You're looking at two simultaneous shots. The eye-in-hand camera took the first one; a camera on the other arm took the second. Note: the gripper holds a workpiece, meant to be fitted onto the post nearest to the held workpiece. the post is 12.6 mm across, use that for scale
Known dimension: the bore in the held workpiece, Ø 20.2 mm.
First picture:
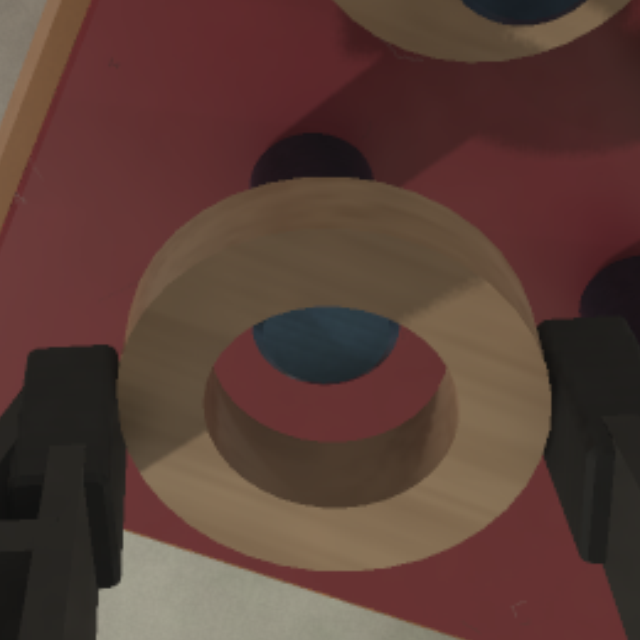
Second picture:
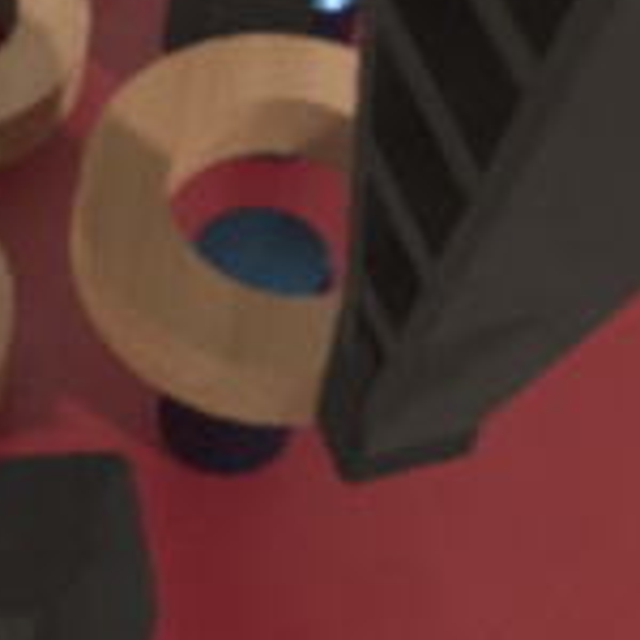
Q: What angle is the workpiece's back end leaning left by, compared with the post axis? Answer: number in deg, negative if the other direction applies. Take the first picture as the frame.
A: 3
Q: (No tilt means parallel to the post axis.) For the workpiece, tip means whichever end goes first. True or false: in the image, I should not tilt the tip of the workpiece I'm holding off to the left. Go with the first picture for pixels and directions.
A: False
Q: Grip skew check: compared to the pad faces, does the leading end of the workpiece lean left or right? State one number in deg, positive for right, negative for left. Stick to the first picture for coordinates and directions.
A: 5
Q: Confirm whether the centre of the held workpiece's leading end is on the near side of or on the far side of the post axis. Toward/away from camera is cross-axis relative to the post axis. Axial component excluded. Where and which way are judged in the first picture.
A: Far side
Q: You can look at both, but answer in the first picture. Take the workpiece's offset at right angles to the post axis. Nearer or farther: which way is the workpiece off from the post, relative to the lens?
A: Farther
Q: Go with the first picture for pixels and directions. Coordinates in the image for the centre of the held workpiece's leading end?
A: [328, 349]
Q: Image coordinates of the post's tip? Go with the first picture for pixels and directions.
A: [326, 332]
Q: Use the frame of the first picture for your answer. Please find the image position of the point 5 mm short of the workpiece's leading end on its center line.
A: [329, 388]
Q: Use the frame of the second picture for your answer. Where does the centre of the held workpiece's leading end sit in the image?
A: [275, 247]
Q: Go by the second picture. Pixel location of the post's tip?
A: [263, 257]
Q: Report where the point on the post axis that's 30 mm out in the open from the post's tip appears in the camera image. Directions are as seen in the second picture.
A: [321, 11]
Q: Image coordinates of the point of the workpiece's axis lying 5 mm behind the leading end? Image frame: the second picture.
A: [285, 212]
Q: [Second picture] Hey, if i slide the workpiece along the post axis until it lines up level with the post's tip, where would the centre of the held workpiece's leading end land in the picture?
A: [274, 254]
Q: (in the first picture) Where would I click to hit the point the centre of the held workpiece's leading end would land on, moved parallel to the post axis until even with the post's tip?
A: [327, 341]
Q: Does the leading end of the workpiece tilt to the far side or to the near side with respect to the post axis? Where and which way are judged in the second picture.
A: Far side
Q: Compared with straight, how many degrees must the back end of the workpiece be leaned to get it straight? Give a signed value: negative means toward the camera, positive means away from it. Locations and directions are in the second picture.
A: +2°
